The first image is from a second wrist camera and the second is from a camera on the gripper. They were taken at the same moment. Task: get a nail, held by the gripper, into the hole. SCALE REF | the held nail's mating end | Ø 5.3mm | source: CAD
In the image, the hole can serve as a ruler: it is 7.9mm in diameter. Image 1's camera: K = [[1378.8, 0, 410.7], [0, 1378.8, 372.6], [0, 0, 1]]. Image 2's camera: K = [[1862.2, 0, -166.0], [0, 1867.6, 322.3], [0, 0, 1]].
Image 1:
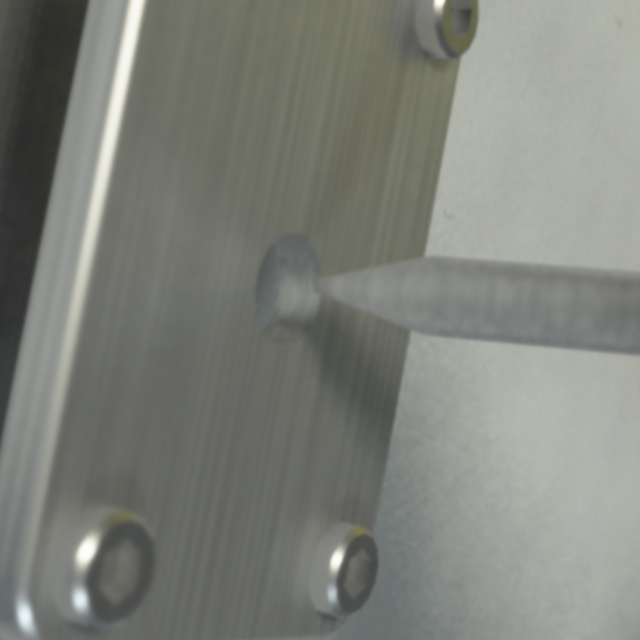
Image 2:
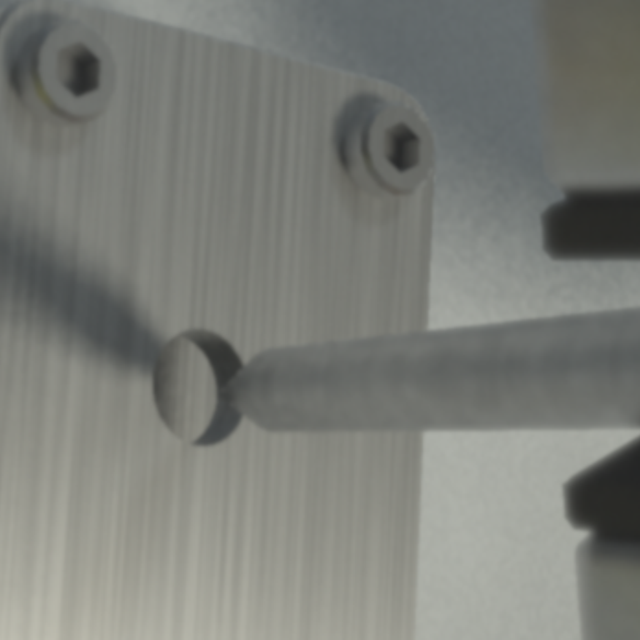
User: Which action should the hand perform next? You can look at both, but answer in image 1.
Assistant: Tilt the nail's back end 2 deg down in the image and 13 deg closer to the camera, pivoting on its tip. Then push it straight in.
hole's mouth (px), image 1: [289, 290]
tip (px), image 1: [315, 285]
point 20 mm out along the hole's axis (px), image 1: [559, 325]
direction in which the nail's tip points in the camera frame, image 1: [-0.96, -0.10, 0.26]
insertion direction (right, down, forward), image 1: [-0.87, -0.13, 0.48]
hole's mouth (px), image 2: [200, 387]
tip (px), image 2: [225, 393]
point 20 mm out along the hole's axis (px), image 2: [412, 365]
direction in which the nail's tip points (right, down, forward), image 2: [-0.21, 0.06, 0.97]
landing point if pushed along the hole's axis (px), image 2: [204, 395]
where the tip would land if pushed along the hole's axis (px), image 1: [288, 282]
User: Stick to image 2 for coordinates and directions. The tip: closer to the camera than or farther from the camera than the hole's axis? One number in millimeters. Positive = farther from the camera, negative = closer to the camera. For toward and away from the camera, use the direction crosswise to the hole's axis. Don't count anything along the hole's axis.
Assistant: 0.2
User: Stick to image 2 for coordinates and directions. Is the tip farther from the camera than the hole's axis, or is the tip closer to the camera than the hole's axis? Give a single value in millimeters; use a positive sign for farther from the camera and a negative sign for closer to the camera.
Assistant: 0.2
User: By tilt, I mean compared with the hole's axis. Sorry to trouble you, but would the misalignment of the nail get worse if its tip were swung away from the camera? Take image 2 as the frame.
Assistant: Yes
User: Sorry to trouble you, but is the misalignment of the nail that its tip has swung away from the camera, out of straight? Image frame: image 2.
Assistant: Yes
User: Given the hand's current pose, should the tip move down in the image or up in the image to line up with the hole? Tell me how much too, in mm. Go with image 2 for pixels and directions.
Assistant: up, 0.6 mm
